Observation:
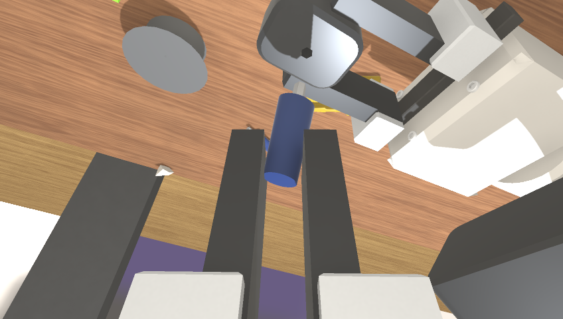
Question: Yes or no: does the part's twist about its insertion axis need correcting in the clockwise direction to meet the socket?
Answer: Yes

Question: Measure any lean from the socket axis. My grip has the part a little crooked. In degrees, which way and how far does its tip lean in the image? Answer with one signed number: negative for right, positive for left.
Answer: -5°

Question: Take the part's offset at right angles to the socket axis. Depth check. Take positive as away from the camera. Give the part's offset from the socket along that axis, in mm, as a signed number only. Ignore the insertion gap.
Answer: +6.5

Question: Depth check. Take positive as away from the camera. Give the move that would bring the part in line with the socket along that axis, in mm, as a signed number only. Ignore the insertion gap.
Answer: -6.5

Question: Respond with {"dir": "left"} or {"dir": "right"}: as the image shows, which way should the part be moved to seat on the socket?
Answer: {"dir": "right"}

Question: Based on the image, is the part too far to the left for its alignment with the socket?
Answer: Yes

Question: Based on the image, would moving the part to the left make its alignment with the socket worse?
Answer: Yes

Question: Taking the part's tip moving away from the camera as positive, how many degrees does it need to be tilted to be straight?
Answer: 5°
